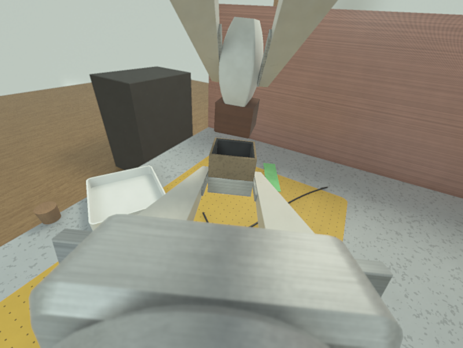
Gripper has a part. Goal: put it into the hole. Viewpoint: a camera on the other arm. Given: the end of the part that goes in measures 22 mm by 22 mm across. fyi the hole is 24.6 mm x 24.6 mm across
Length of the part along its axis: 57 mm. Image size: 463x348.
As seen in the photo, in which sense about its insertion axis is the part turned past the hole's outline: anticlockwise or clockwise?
clockwise

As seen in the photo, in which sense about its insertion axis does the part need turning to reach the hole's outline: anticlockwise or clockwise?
anticlockwise

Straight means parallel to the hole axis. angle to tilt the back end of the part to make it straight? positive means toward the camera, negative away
-5°

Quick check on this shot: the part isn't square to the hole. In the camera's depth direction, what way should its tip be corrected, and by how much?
Toward the camera, 5°

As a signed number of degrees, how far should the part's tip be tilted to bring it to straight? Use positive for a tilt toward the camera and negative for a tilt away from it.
+5°

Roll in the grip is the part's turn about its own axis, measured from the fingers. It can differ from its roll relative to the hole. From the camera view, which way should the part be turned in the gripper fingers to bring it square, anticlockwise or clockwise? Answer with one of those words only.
anticlockwise
